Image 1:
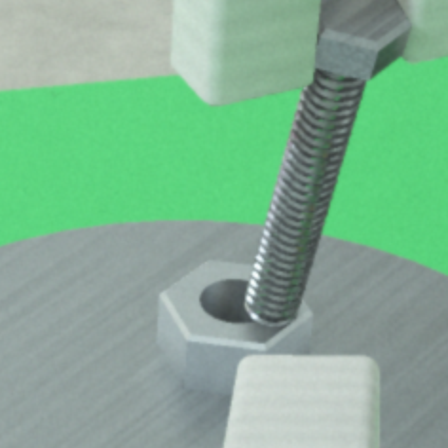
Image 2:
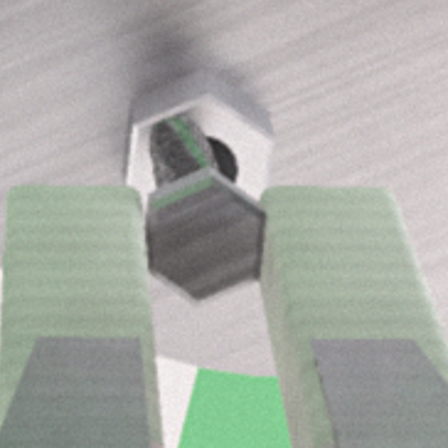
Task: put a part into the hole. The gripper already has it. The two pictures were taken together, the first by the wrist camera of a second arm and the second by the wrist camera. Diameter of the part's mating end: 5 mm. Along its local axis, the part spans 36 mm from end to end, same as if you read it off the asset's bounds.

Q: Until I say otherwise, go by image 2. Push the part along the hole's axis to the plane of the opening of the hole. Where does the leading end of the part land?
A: (177, 141)
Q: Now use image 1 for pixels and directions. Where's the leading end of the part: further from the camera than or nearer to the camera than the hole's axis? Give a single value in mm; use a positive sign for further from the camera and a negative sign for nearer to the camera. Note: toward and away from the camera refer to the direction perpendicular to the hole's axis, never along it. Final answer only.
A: -1.3
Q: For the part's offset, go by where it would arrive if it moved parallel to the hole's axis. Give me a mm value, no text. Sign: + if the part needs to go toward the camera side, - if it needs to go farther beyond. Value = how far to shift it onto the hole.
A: -1.3
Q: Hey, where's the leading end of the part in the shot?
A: (270, 306)
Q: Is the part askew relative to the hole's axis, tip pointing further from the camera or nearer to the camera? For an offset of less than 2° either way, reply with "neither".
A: Further
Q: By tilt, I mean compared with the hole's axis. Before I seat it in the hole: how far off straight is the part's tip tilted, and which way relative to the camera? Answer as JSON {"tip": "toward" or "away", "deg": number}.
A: {"tip": "away", "deg": 11}
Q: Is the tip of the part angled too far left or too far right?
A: Too far left
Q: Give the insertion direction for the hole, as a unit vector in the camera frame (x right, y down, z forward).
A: [-0.10, 0.82, 0.57]
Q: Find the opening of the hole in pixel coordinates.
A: (236, 300)
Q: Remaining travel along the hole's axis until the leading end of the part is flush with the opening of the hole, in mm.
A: 0.7 mm
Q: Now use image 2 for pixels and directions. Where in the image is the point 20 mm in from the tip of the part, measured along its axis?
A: (191, 194)
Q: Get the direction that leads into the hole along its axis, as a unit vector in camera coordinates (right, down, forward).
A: [0.02, -0.37, 0.93]
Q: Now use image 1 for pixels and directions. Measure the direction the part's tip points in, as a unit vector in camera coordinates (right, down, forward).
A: [-0.22, 0.67, 0.71]
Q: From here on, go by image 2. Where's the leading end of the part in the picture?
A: (177, 144)
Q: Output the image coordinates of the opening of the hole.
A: (199, 170)
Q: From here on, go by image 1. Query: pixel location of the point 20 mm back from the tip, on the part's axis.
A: (316, 148)
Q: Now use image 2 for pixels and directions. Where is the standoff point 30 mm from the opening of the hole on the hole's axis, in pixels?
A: (228, 350)
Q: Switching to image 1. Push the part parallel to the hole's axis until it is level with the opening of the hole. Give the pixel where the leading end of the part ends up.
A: (270, 312)
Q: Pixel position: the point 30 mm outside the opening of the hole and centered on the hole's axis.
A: (258, 4)
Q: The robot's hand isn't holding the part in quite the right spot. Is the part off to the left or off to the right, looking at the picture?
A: It's off to the right.
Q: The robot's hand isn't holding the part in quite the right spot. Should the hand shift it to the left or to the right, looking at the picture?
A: It should shift it to the left.
